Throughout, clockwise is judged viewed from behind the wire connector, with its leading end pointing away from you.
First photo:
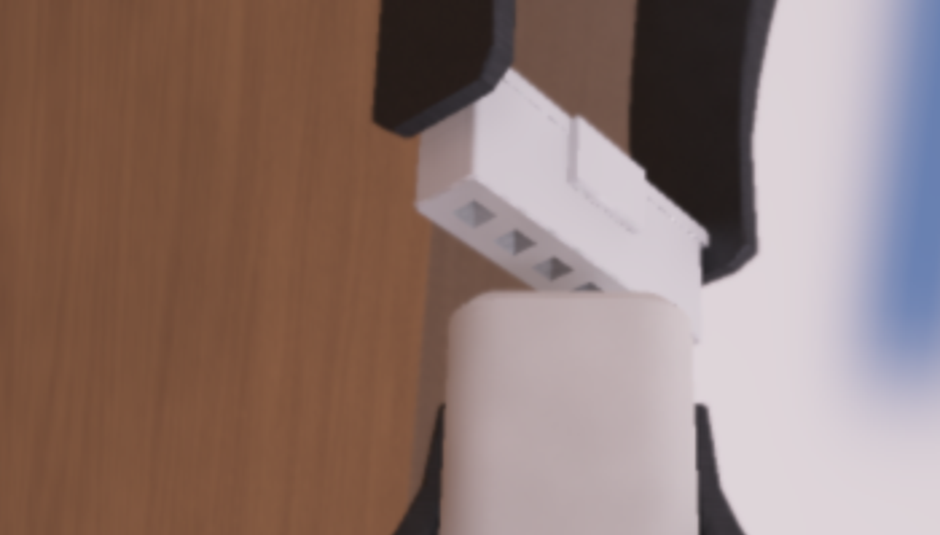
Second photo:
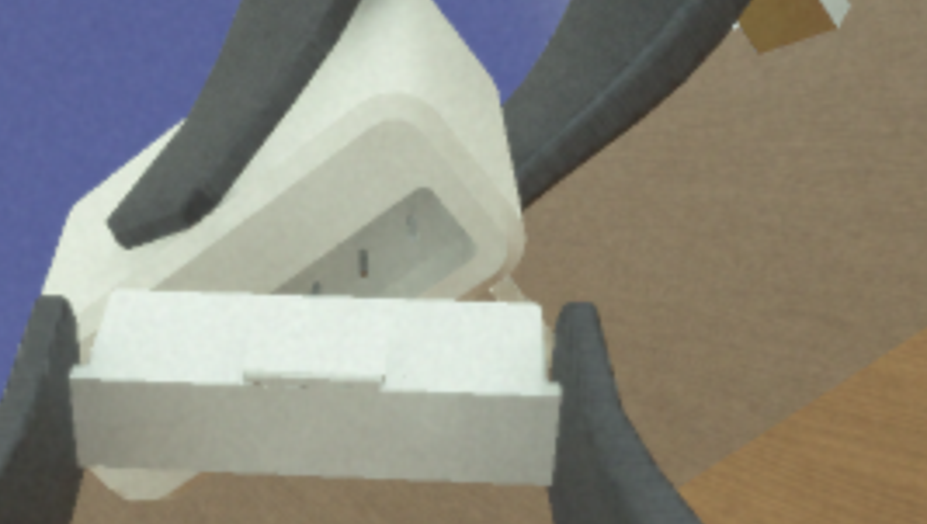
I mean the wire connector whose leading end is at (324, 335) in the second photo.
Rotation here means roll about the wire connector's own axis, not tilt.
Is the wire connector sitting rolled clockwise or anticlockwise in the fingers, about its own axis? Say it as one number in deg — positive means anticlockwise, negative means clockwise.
0
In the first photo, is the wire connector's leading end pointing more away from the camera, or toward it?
Toward
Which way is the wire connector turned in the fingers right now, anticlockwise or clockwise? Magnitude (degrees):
0°
